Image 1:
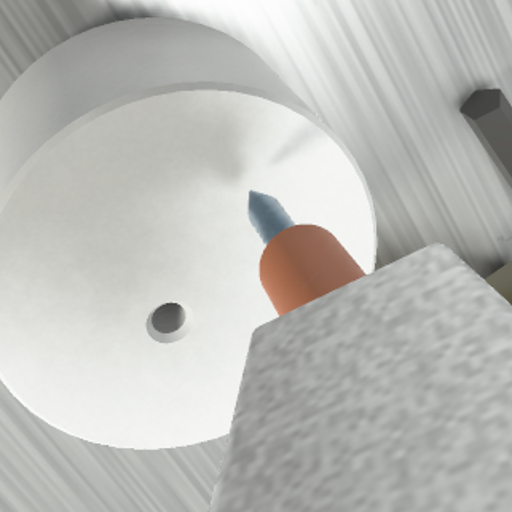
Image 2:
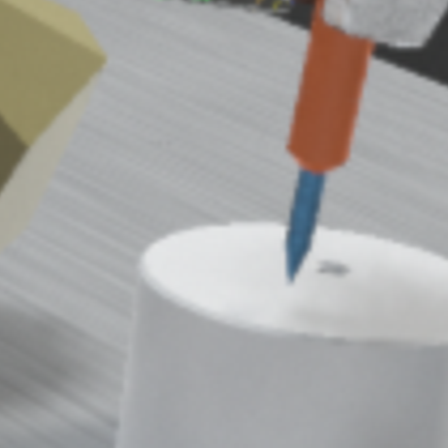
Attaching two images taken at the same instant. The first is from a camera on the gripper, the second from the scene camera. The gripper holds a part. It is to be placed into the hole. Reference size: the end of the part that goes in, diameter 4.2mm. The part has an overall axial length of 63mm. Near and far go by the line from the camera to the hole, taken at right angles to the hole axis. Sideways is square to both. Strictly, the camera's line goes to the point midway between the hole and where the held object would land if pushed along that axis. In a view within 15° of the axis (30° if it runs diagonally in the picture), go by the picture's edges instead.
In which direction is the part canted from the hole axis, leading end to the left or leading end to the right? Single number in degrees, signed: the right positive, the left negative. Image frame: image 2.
-4
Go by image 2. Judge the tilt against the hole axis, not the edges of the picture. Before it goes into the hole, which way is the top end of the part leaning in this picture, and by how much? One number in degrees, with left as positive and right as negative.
-4°
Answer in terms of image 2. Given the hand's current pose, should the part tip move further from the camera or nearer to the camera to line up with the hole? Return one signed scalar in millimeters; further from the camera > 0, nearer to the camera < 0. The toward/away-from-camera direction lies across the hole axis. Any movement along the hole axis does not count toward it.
21.5
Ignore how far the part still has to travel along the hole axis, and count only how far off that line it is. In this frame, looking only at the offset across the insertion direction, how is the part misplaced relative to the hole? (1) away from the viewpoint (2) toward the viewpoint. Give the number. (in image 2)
2
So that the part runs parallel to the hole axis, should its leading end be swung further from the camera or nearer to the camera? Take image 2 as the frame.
Nearer
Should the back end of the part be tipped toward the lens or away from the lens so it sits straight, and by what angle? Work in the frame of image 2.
Away from the lens, 6°
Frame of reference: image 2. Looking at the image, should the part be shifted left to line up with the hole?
No
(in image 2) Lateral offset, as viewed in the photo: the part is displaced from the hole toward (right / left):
Left
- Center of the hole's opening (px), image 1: (170, 322)
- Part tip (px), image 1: (251, 192)
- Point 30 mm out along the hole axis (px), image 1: (232, 500)
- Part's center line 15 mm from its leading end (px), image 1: (285, 242)
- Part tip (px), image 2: (289, 284)
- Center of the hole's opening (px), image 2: (330, 267)
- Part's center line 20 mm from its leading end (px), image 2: (316, 158)
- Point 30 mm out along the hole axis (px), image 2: (355, 78)
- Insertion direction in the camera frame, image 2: [-0.13, 0.98, 0.14]
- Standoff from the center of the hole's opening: 3.2 mm
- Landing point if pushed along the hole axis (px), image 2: (286, 304)
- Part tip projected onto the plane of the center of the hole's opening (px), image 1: (243, 181)
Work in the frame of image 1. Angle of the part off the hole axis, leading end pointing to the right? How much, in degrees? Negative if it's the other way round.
0
